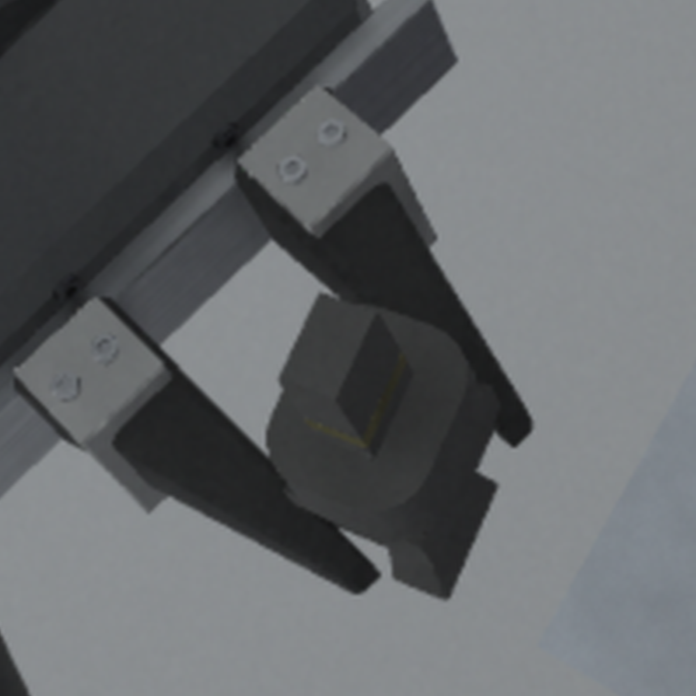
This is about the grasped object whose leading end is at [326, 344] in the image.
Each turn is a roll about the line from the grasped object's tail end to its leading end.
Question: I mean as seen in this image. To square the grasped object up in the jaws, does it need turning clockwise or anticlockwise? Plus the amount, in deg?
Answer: 22 degrees clockwise

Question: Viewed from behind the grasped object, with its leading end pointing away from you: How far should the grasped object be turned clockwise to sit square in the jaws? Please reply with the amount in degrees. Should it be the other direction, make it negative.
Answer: -22

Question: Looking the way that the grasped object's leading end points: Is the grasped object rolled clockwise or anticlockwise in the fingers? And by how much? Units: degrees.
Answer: 22 degrees clockwise
